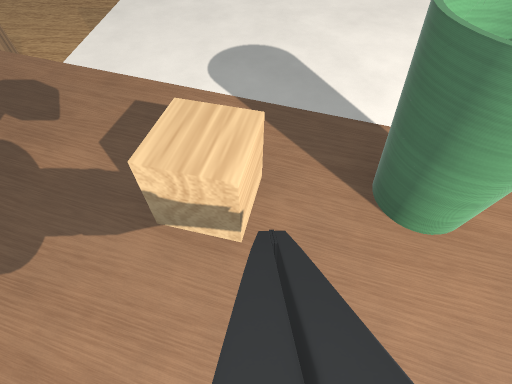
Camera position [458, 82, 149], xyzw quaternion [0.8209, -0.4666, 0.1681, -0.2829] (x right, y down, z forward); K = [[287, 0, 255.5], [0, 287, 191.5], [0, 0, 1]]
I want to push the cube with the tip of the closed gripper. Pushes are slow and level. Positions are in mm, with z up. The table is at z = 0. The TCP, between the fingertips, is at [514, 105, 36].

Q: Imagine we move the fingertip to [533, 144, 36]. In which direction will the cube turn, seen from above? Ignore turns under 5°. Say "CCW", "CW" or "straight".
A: straight
